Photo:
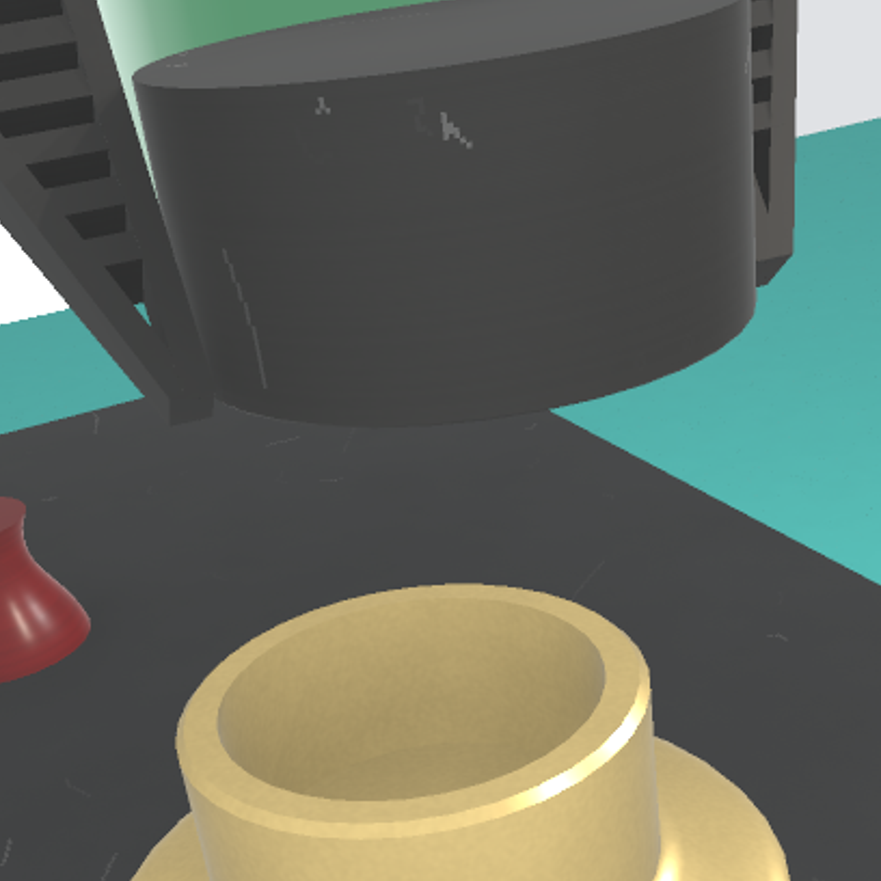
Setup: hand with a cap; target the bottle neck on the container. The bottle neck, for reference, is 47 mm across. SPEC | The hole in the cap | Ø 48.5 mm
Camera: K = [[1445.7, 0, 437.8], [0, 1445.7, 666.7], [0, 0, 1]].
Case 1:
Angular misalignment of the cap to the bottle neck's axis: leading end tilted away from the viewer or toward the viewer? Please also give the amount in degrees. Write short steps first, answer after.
Leading end at (472, 327)
20 mm back along its center line: (445, 105)
If it were straight, that would be at (445, 105)
The difference has a component of 0.0 px toward the viewer
At about 1.76 px/mm, that's 0.0 / 1.76 = 0.0 mm
Its top leans asin(0.0 / 20) = 0° that way
Answer: 0°
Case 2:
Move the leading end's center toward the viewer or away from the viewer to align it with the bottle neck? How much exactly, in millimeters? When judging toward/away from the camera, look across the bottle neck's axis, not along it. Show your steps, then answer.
Leading end at (472, 327), bottle neck at (409, 688)
Gap along the axis ≈ 31.6 mm
Pushed straight on, it lands at (507, 620)
Its miss has a component of 53.3 px away from the viewer
Scale that way ≈ 4.7 px/mm
Offset = 53.3 / 4.7 = 11.3 mm
Answer: 11.3 mm toward
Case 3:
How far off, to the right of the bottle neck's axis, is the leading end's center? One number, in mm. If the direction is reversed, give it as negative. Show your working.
Leading end at (472, 327), bottle neck at (409, 688)
Gap along the axis ≈ 31.6 mm
Pushed straight on, it lands at (507, 620)
Its miss has a component of 105.4 px to the right
Scale that way ≈ 9.8 px/mm
Offset = 105.4 / 9.8 = 10.8 mm
Answer: 10.8
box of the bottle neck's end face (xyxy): [184, 584, 638, 822]
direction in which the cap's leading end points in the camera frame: [0.13, 0.86, 0.49]
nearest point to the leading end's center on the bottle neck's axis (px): (360, 380)
